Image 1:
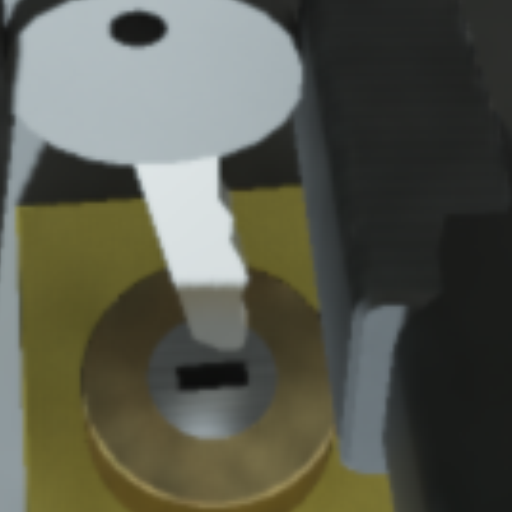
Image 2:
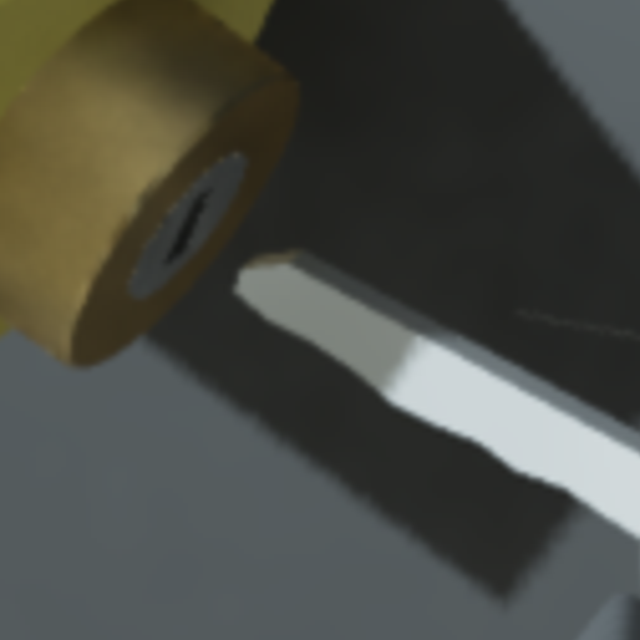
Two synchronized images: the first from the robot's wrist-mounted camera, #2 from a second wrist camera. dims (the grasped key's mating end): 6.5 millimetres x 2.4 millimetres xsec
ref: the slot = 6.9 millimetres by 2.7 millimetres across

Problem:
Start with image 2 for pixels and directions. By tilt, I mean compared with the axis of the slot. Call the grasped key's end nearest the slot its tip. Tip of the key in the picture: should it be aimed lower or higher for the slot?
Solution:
higher

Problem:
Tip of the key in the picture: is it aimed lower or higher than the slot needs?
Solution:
lower

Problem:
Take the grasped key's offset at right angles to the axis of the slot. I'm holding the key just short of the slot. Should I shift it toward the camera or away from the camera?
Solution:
I should shift it toward the camera.

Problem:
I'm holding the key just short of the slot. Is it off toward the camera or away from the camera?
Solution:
It's off away from the camera.

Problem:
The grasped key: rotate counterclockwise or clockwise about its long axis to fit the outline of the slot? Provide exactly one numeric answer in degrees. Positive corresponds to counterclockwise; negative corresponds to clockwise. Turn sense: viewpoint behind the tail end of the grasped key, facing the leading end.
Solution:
4

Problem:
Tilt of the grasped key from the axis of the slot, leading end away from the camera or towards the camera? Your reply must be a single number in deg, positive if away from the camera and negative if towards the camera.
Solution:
4

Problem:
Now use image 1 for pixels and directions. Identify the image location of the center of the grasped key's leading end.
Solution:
(231, 337)

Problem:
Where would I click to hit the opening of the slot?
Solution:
(212, 376)

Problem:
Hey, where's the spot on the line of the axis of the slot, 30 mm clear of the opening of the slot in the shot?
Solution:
(221, 225)

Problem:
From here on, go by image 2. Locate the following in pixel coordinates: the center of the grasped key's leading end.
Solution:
(246, 273)

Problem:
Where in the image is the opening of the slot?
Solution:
(188, 226)

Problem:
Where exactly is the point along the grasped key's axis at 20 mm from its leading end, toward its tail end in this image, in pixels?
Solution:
(495, 408)

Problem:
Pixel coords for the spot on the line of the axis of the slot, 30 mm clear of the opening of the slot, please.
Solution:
(536, 486)

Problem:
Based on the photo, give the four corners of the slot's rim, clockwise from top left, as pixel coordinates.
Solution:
(193, 199), (215, 183), (183, 251), (161, 268)

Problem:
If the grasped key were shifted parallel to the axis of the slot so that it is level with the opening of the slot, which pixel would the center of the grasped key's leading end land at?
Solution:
(193, 234)

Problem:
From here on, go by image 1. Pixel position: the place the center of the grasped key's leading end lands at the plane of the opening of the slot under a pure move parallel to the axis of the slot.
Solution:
(229, 357)

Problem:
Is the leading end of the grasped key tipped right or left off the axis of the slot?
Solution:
Right
